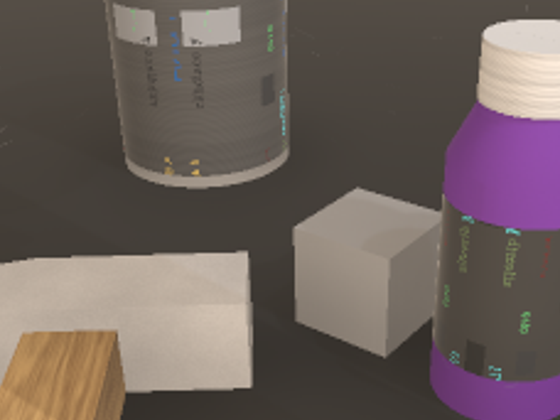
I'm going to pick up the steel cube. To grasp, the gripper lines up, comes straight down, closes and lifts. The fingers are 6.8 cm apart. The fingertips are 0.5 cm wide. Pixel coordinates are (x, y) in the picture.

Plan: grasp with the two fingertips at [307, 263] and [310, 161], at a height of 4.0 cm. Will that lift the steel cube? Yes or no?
No
